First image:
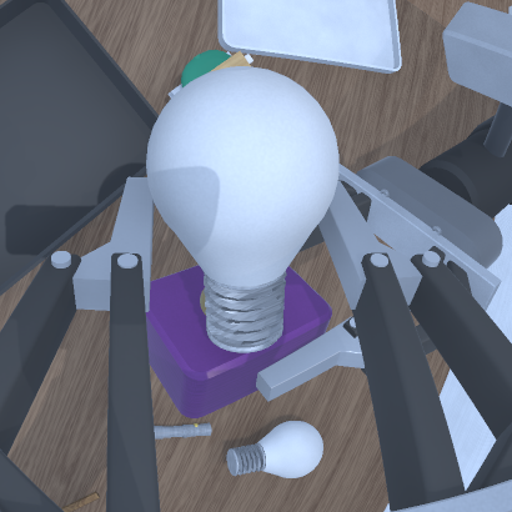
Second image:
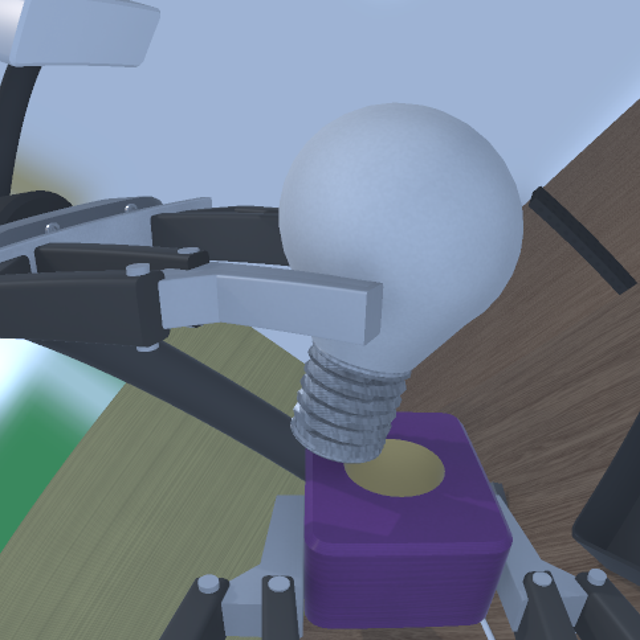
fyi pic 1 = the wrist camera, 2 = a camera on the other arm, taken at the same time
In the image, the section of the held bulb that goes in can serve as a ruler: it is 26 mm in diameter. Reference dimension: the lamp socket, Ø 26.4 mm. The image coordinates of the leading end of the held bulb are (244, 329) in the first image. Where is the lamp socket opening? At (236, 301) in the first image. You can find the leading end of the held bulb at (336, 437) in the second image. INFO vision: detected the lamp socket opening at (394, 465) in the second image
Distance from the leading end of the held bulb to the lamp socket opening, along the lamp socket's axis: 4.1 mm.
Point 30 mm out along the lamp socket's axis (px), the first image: (247, 238)
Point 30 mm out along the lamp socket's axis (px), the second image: (405, 357)
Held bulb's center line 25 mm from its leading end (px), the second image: (362, 351)
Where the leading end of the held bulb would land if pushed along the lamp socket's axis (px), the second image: (335, 450)
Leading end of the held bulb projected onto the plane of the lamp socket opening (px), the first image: (242, 337)
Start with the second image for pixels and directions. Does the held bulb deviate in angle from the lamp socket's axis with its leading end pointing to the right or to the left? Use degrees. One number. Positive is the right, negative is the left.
-13.4
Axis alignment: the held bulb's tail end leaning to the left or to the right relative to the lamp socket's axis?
Right
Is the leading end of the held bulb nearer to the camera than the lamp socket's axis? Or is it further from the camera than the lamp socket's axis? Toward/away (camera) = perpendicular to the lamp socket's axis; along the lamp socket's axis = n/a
Further
